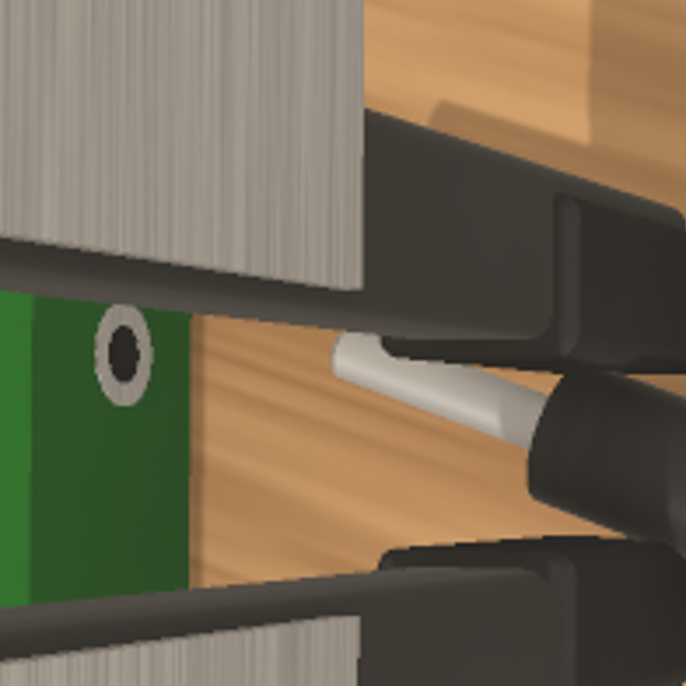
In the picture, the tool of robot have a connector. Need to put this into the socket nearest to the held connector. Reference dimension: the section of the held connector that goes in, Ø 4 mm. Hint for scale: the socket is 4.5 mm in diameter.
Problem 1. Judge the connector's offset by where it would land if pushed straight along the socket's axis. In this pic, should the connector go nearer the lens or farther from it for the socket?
Farther

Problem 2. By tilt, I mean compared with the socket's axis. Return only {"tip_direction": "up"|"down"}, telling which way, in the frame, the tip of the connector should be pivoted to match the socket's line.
{"tip_direction": "down"}

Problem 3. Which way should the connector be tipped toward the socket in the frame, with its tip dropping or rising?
dropping
